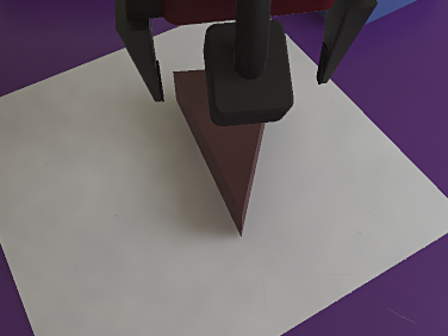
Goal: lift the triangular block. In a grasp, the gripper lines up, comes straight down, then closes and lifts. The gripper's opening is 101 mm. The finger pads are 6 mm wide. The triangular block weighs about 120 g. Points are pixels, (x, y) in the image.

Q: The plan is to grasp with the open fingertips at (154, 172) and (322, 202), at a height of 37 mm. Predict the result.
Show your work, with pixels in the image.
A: Way in: clear.
Between the pads: nothing. They close 7 mm short of it.
Answer: The fingers miss it, and close on air.
